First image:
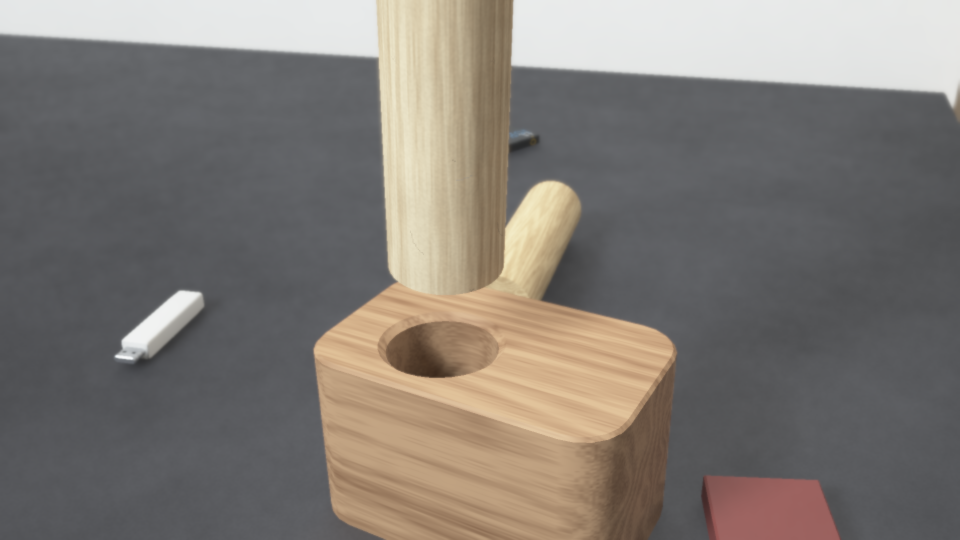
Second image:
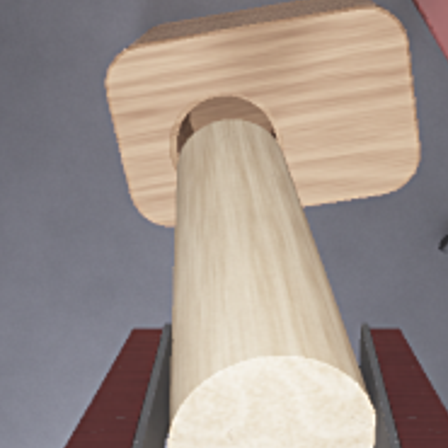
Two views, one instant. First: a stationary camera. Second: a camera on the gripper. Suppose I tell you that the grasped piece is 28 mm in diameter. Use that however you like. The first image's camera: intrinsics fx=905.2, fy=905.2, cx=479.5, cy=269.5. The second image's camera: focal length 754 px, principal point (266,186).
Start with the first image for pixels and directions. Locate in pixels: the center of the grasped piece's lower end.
(446,262)
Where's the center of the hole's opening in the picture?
(442,342)
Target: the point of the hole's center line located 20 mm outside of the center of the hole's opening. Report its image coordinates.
(439,272)
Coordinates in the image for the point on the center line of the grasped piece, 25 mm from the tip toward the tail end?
(445,169)
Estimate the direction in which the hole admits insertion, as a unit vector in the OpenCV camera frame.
[0.02, 0.90, 0.44]
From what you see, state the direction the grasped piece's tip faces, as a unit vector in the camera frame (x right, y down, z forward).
[-0.02, 0.84, 0.54]
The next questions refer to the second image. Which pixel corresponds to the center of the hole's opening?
(226,147)
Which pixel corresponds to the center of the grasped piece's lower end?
(231,171)
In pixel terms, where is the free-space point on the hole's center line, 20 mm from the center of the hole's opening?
(222,167)
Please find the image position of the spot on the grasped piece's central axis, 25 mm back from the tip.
(238,212)
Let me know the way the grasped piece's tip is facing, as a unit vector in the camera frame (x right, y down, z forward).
[-0.10, -0.38, 0.92]
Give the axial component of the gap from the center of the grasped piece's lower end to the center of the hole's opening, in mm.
23.5
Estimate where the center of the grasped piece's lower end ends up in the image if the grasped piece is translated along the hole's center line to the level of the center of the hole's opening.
(235,147)
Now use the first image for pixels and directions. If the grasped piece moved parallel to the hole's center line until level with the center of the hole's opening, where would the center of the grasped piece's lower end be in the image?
(449,345)
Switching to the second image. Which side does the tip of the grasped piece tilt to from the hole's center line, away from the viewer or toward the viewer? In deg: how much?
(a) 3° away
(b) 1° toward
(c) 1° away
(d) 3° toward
d
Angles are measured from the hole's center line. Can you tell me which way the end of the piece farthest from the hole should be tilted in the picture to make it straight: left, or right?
Left
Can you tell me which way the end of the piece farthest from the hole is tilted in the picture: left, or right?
Right
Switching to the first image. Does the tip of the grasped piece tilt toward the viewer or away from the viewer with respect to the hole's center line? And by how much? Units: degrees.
7° away
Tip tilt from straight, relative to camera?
7° away from the camera.
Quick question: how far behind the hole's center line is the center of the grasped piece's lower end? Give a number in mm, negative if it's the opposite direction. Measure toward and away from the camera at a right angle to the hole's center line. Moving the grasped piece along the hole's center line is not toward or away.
-1.7
